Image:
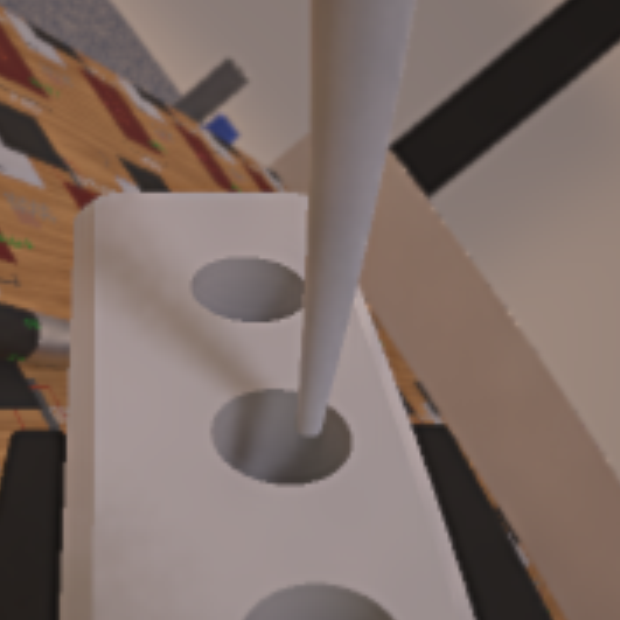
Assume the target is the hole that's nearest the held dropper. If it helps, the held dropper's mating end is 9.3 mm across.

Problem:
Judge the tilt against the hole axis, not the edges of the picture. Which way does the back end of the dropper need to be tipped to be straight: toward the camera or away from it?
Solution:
The back end needs to be tipped toward the camera.
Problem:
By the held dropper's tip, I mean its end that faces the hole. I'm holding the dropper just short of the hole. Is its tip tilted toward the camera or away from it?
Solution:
Toward the camera.
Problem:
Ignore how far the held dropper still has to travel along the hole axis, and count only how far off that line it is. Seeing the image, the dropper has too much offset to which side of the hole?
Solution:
The right
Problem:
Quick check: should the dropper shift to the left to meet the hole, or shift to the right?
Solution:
It should shift to the left.
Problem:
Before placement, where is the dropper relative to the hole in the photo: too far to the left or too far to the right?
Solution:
It's too far to the right.
